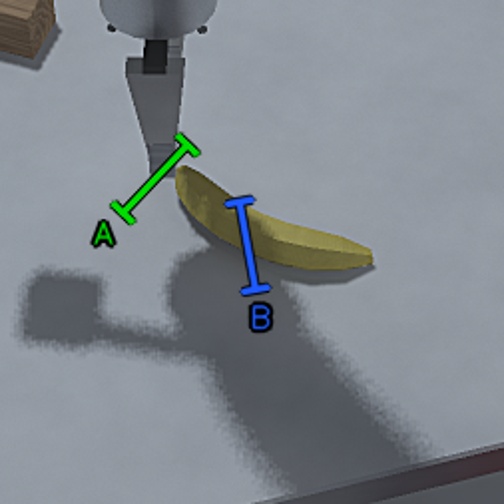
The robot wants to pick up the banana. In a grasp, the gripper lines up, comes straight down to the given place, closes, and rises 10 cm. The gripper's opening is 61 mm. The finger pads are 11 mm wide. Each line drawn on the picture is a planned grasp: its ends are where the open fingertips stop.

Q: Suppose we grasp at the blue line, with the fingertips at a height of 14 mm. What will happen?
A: A finger hits the banana on the way in.
